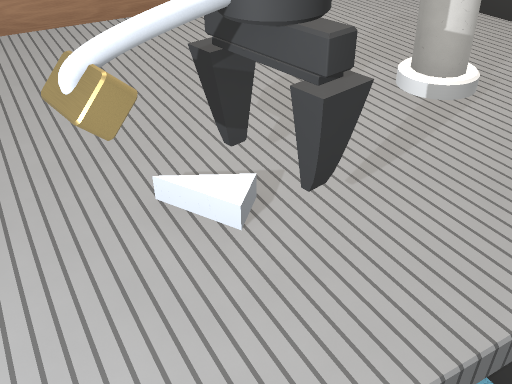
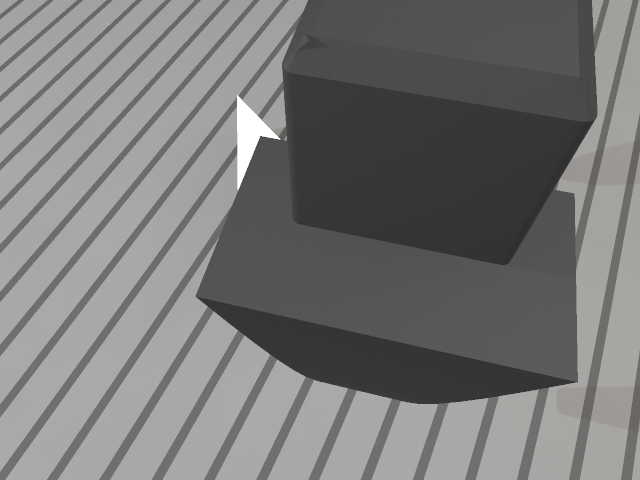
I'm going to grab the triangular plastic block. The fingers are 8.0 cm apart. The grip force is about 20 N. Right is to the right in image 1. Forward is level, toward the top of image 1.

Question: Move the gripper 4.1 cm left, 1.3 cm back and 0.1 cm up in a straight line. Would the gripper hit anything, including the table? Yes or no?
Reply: No
